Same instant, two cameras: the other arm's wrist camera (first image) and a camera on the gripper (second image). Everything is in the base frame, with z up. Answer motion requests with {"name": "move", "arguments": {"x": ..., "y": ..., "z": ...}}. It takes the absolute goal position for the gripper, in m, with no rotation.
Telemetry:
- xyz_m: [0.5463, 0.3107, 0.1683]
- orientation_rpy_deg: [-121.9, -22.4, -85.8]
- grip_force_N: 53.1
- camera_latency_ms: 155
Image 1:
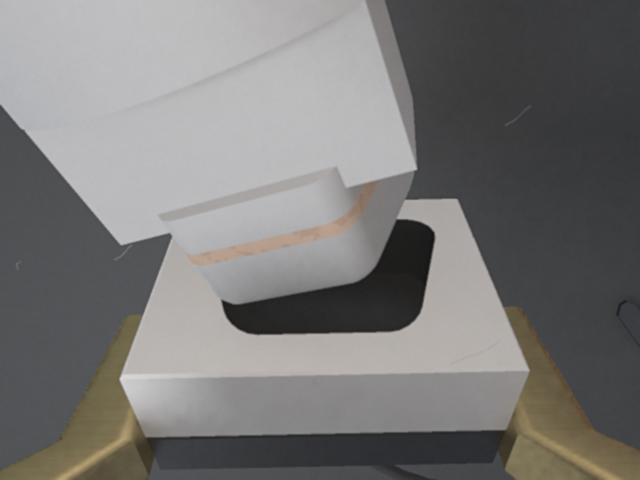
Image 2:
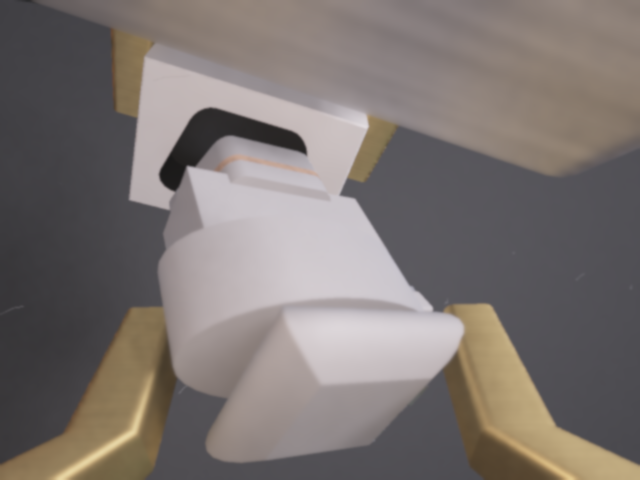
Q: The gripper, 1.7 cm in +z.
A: {"name": "move", "arguments": {"x": 0.5463, "y": 0.3107, "z": 0.1853}}
